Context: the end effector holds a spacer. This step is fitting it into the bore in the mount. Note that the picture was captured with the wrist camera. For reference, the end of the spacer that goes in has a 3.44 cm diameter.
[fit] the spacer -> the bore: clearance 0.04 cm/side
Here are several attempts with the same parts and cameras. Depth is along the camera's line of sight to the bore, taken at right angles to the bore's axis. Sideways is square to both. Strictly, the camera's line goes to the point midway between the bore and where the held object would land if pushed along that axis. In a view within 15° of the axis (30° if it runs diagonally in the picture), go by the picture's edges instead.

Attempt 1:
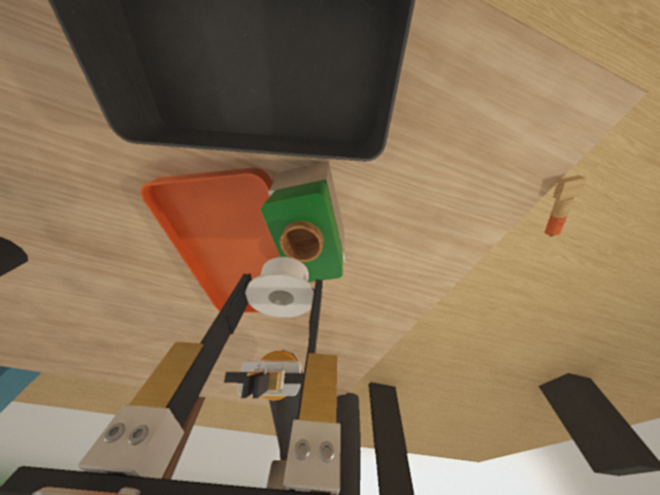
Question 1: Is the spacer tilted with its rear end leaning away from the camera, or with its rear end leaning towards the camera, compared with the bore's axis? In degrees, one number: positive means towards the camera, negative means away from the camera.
-6
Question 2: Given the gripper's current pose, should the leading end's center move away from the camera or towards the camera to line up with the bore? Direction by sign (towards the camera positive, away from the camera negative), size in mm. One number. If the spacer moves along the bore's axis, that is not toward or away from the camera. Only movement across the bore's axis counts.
-3.2
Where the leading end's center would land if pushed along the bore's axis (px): [296, 240]
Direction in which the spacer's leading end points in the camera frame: [-0.03, -0.65, 0.76]

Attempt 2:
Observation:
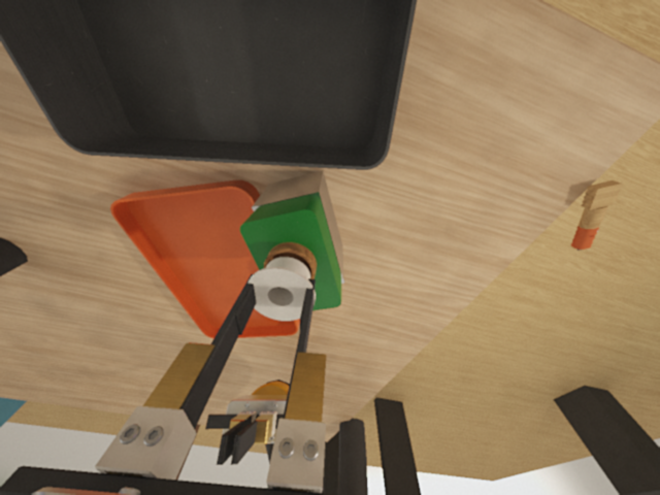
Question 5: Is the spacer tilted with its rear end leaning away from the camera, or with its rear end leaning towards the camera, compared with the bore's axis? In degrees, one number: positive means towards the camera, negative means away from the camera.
0
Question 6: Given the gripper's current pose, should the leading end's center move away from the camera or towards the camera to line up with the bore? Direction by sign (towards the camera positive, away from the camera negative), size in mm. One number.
0.0
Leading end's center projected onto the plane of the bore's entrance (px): [289, 271]
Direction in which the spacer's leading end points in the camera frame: [0.05, -0.51, 0.86]

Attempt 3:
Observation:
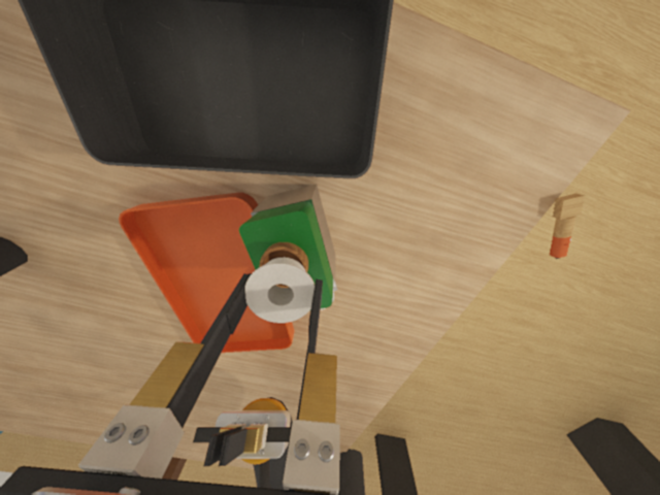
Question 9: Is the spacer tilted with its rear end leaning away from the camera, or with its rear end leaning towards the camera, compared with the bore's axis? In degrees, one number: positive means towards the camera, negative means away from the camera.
5
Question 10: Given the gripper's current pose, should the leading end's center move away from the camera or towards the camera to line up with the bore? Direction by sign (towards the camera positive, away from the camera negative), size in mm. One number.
-4.7
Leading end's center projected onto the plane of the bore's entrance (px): [289, 266]
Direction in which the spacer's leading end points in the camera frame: [-0.09, -0.38, 0.92]

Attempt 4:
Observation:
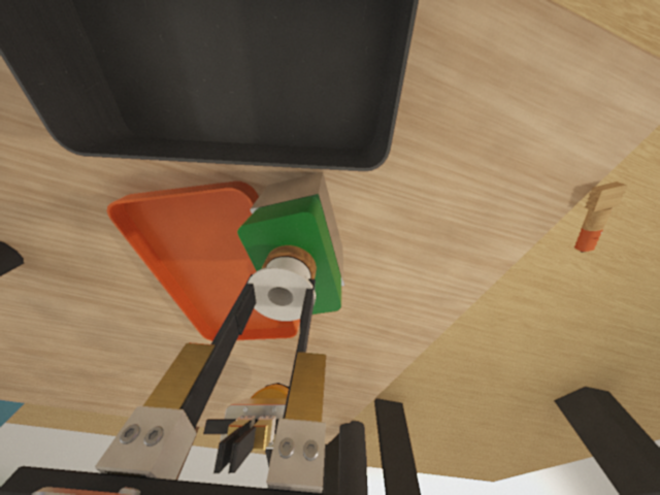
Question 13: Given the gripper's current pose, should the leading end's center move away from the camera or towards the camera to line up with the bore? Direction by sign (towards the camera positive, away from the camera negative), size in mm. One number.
-0.1
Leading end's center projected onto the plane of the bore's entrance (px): [288, 275]
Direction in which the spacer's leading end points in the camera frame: [0.06, -0.51, 0.86]

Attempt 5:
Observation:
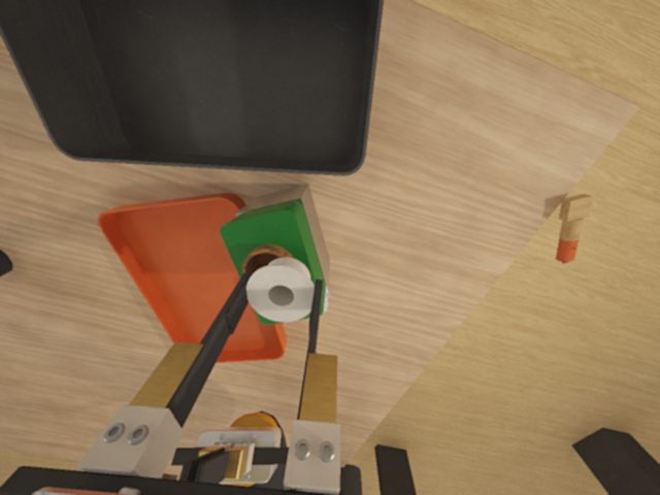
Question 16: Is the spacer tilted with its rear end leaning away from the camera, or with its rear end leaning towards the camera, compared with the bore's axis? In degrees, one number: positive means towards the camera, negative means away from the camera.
-2
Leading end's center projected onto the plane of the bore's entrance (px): [288, 276]
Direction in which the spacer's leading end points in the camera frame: [0.02, -0.43, 0.90]

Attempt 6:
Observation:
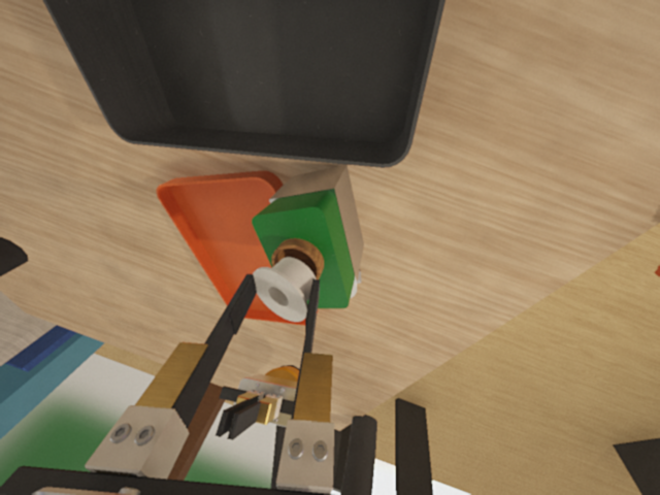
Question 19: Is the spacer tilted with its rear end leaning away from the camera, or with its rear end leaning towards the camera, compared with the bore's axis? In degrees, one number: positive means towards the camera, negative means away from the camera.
-10
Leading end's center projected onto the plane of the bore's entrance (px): [301, 270]
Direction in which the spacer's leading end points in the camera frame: [0.49, -0.52, 0.70]

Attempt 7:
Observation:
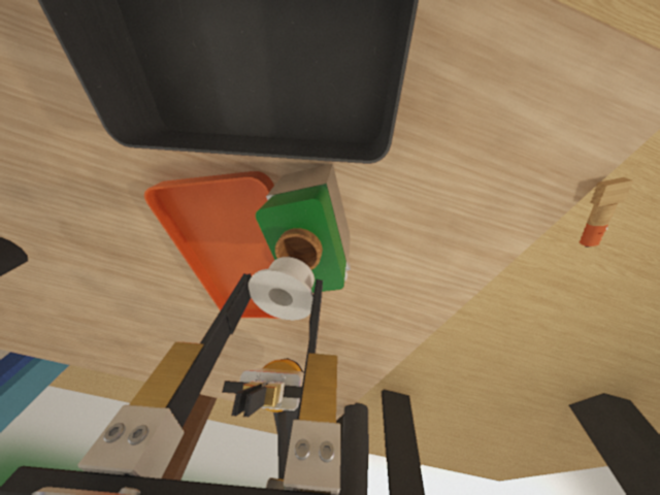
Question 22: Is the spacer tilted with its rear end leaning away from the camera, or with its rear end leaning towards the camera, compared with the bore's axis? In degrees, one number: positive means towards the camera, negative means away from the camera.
-4
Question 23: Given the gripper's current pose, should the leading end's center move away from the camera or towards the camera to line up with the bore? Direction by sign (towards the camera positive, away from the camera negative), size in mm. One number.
-2.9
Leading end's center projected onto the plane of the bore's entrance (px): [301, 252]
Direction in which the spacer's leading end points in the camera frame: [0.21, -0.56, 0.80]
